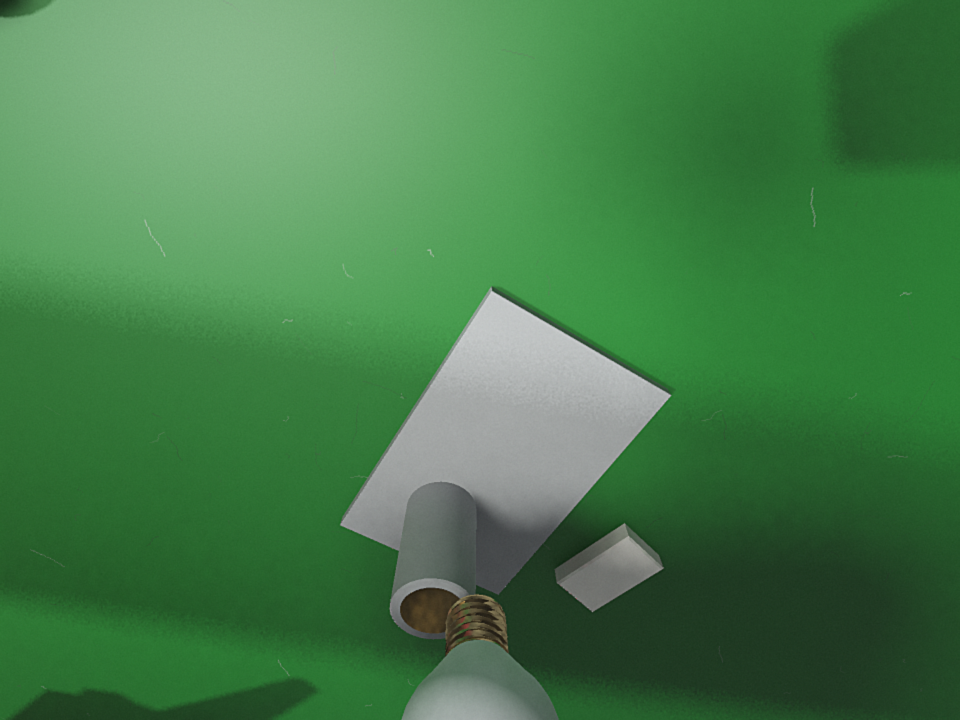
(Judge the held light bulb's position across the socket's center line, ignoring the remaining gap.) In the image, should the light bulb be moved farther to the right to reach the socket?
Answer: No
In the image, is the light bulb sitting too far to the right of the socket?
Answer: Yes
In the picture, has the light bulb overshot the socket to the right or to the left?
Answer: It has overshot to the right.
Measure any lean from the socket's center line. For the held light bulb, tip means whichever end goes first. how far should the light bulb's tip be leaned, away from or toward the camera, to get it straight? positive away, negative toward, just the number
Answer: -8°
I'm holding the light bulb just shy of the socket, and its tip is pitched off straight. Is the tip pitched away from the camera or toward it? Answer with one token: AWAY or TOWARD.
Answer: AWAY
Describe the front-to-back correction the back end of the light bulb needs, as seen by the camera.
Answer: Leaning away from the camera
